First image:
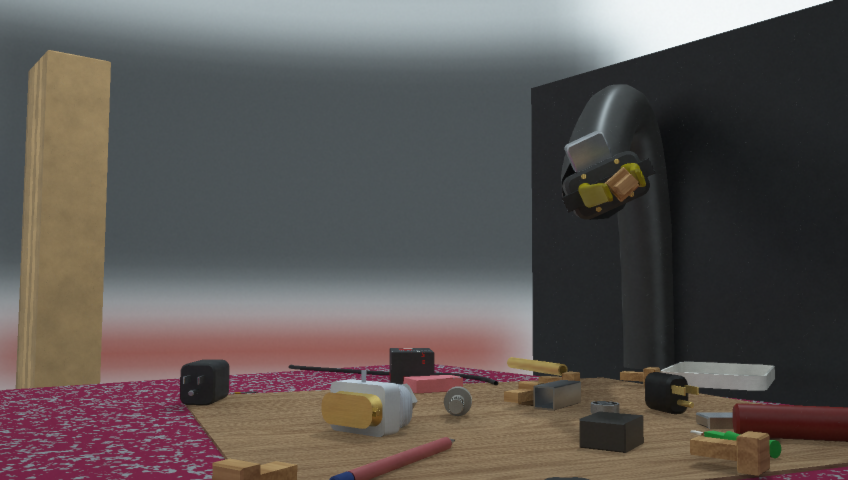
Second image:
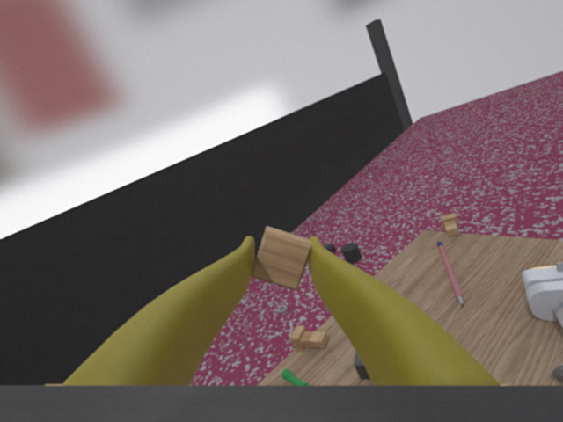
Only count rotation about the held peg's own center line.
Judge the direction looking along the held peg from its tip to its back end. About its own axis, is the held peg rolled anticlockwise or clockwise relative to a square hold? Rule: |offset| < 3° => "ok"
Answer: Anticlockwise
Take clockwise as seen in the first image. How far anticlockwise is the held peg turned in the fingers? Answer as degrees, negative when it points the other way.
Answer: 18
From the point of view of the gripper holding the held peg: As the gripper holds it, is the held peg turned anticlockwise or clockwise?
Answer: Clockwise
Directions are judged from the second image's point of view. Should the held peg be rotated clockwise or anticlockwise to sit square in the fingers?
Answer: Anticlockwise
